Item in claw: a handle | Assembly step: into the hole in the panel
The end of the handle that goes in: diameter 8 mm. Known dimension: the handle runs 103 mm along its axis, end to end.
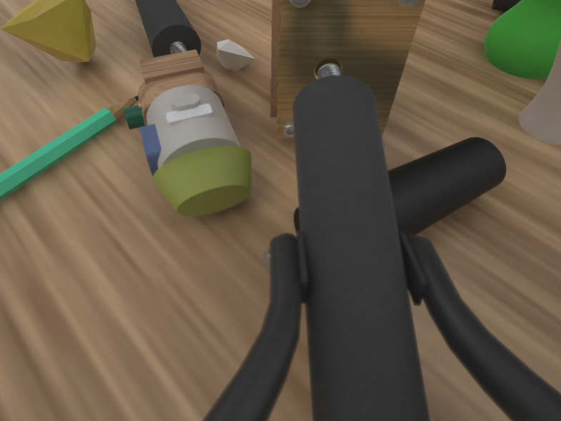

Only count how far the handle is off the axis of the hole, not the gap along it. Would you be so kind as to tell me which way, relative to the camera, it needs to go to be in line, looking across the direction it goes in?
Away from the camera

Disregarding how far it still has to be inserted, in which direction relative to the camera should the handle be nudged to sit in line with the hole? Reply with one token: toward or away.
away

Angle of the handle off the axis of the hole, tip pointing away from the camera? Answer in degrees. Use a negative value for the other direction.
-1

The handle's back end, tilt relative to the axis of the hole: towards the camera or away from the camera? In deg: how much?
away, 1°
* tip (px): [329, 73]
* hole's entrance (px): [328, 70]
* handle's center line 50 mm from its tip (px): [343, 196]
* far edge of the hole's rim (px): [330, 81]
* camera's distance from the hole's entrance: 14.4 cm
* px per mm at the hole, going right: 2.9
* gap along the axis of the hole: 7.2 mm
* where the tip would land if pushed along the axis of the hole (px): [327, 60]
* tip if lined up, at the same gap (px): [330, 83]
